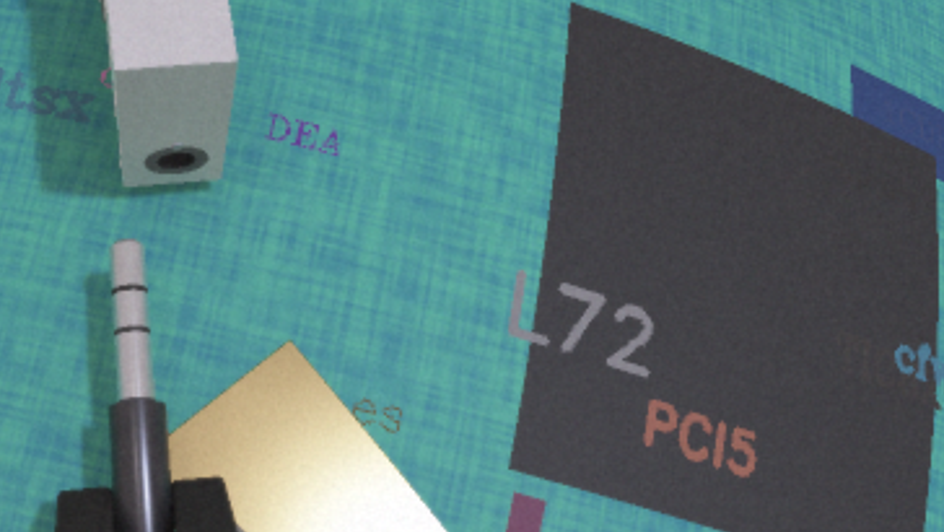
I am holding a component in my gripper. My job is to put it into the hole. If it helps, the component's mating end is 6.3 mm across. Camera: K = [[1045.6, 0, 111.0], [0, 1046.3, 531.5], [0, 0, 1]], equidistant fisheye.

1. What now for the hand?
Move the component 11 mm right and 1 mm away from the camera. Then slide it straight in.
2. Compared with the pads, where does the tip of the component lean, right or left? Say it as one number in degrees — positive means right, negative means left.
1.8
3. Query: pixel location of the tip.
(126, 242)
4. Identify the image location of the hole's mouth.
(176, 160)
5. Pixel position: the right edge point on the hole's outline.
(195, 158)
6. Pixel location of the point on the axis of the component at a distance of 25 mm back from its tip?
(135, 378)
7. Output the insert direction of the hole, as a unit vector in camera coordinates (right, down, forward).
[-0.09, -0.99, 0.09]
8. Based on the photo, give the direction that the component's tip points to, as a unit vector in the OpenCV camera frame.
[-0.06, -0.99, 0.09]
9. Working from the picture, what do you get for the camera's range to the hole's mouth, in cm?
19.6 cm
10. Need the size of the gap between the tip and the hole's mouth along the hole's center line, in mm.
16
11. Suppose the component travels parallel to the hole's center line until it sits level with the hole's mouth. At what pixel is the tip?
(118, 163)
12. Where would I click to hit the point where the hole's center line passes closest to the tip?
(185, 239)
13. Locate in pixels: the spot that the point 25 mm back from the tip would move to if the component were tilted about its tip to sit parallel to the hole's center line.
(139, 377)
